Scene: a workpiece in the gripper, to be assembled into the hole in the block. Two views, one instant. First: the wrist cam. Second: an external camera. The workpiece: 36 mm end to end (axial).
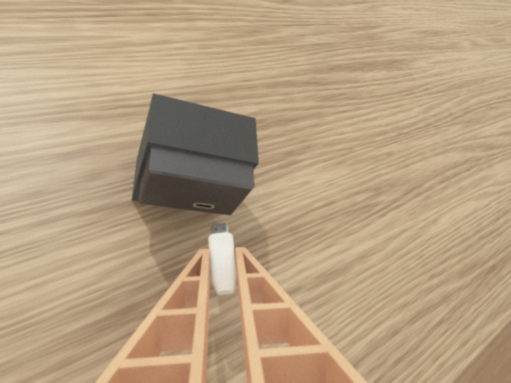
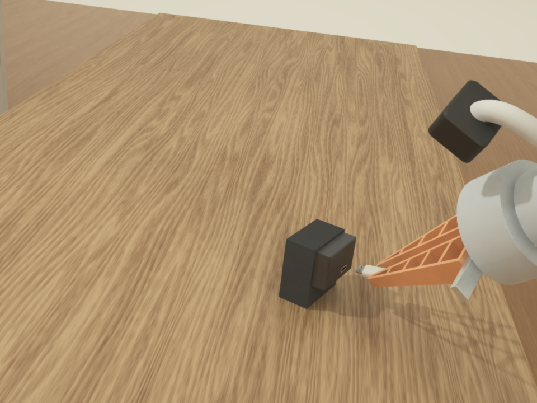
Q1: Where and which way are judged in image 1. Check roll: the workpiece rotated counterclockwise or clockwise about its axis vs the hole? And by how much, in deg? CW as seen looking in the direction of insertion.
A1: Hard to tell from this view: somewhere between 14° counterclockwise and 42° counterclockwise. I'd look again from closer, or from another side.

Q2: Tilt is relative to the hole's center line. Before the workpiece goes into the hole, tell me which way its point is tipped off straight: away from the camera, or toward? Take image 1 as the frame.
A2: Away

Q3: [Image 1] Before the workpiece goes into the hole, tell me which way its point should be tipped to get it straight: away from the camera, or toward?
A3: Toward

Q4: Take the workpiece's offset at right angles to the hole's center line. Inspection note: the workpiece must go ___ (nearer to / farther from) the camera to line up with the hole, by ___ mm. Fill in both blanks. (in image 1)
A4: Nearer to, 3 mm

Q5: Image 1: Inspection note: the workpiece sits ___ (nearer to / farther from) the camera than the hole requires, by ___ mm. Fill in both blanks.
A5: Farther from, 3 mm
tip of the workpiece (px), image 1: [219, 224]
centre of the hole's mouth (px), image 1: [203, 205]
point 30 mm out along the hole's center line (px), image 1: [202, 263]
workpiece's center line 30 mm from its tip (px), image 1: [224, 280]
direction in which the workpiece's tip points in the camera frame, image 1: [-0.14, -0.77, 0.62]
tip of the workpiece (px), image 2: [357, 269]
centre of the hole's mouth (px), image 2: [343, 268]
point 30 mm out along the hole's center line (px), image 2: [375, 281]
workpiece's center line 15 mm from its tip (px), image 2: [373, 272]
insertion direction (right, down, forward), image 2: [-0.83, -0.31, 0.46]
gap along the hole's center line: 9 mm
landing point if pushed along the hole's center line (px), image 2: [347, 265]
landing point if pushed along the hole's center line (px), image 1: [219, 208]

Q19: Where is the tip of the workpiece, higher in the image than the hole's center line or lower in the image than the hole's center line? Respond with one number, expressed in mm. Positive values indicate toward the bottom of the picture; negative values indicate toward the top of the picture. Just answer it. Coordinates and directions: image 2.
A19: -4

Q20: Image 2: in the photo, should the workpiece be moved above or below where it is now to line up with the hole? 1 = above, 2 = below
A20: 2
